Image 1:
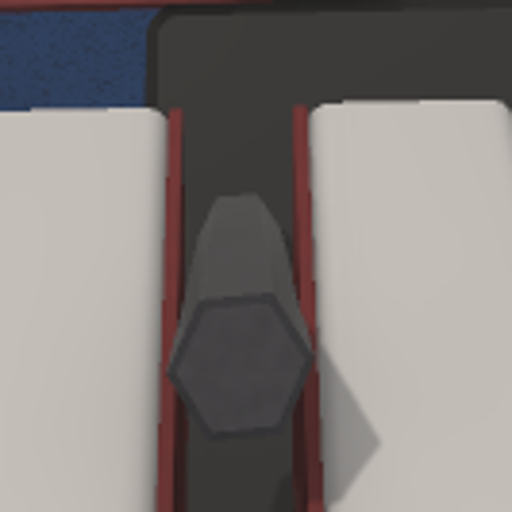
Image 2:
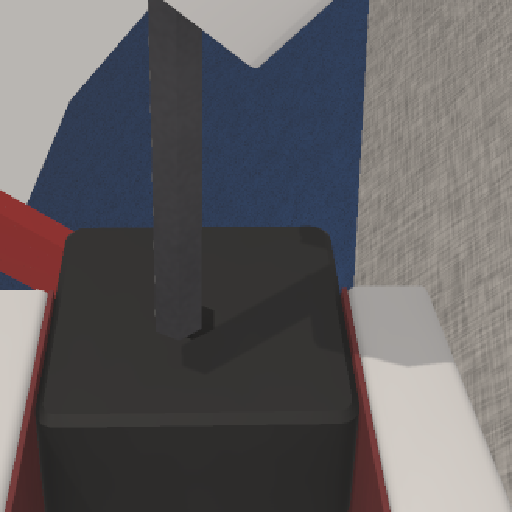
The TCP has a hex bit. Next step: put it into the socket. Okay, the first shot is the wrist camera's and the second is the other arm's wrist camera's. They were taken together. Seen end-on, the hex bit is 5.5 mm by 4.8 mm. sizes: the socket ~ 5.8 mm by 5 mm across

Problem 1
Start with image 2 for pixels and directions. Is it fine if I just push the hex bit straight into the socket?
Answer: No. Twist the hex bit 4° clockwise, as seen from its back end. Move the hex bit 1.6 mm to the right and 6.9 mm further from the camera. Then slide it straight in.

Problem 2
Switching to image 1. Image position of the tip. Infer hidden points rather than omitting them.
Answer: [239, 233]

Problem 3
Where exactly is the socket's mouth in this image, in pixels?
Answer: [339, 247]

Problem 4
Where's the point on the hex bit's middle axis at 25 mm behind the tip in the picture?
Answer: [239, 261]

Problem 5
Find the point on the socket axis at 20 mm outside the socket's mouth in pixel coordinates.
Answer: [351, 269]

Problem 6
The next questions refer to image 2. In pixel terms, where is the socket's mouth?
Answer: [192, 320]

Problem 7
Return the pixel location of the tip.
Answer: [178, 322]

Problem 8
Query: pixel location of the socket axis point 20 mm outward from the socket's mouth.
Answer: [191, 180]

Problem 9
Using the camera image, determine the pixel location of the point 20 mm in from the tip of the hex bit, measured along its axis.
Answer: [176, 169]

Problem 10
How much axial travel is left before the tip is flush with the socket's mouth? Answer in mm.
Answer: 6.7 mm

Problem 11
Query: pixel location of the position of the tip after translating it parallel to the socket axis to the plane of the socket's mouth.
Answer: [178, 368]

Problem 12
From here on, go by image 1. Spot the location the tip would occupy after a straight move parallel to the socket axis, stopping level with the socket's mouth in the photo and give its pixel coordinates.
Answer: [239, 227]
